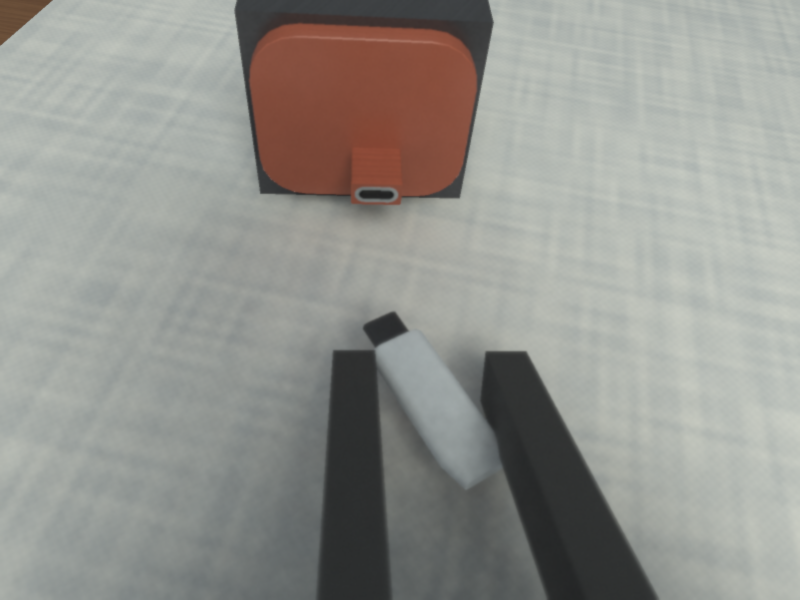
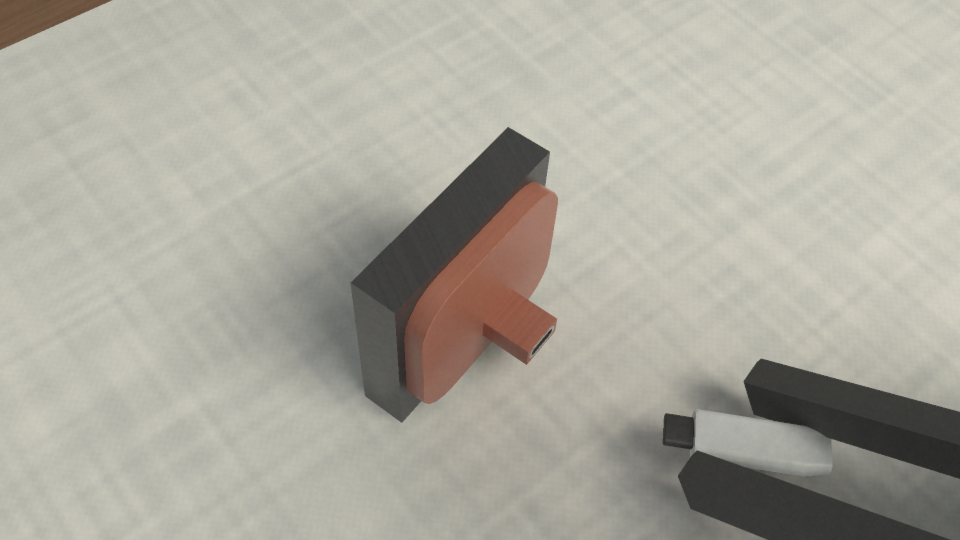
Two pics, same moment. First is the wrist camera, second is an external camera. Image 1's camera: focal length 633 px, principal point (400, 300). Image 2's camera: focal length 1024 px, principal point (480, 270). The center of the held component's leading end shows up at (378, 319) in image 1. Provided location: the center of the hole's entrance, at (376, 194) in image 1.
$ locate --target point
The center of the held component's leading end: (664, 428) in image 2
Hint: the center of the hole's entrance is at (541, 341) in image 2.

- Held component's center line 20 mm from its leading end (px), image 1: (428, 392)
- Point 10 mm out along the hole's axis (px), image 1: (377, 223)
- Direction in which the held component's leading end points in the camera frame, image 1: [-0.52, -0.71, 0.47]
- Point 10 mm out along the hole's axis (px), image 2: (574, 363)
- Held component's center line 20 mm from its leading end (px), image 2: (746, 441)
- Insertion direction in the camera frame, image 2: [-0.80, -0.52, 0.31]
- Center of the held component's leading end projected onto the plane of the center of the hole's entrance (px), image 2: (541, 347)
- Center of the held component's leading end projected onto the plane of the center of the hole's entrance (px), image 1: (376, 202)
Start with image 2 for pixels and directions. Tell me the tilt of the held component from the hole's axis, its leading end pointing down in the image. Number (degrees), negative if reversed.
25
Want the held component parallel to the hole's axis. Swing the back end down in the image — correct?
Yes
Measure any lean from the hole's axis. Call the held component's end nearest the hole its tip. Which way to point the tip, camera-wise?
Away from the camera.
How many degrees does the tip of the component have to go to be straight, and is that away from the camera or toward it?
16°, away from the camera
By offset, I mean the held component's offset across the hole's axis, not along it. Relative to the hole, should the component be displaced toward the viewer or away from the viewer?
Toward the viewer
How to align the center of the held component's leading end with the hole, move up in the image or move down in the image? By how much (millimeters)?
1.2 mm up
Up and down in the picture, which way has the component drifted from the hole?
Down
